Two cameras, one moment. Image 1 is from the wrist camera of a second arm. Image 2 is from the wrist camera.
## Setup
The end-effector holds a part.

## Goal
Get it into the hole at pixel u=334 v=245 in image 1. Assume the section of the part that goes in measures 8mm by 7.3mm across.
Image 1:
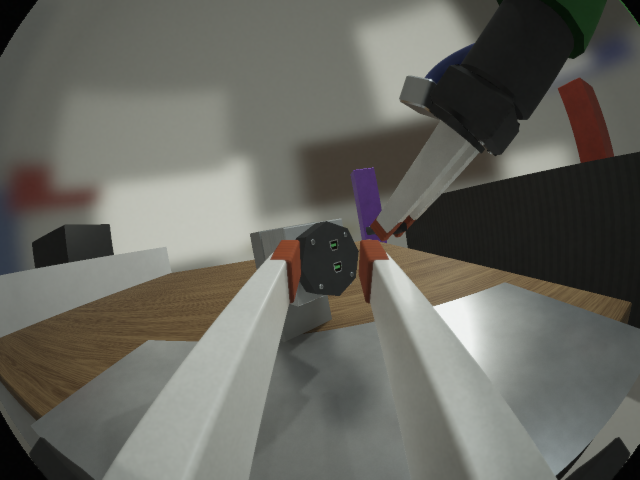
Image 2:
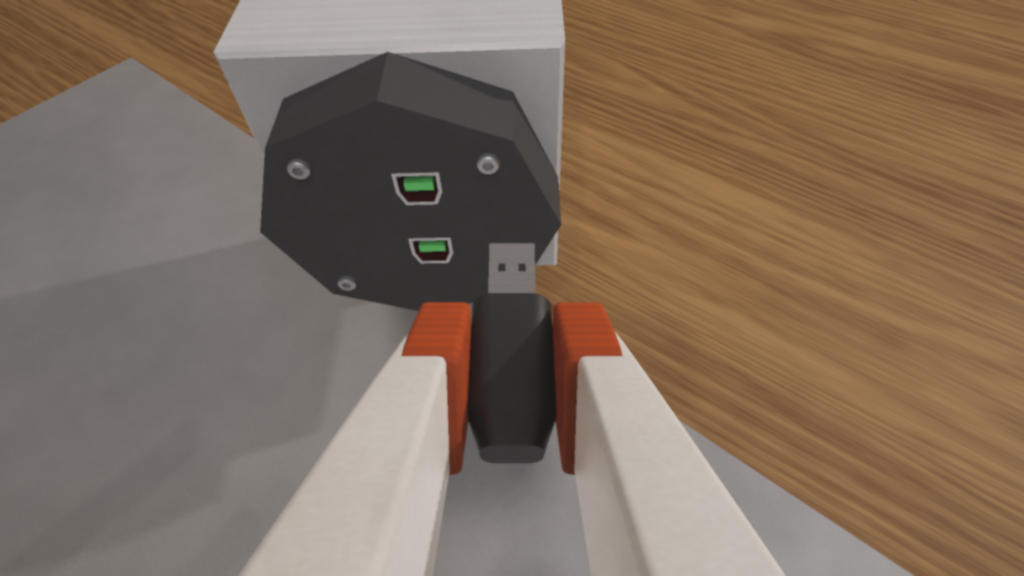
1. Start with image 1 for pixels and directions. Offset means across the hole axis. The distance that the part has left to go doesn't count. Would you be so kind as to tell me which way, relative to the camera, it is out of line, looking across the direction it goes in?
Away from the camera
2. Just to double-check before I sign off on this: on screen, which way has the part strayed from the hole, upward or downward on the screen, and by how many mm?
Upward, 11 mm
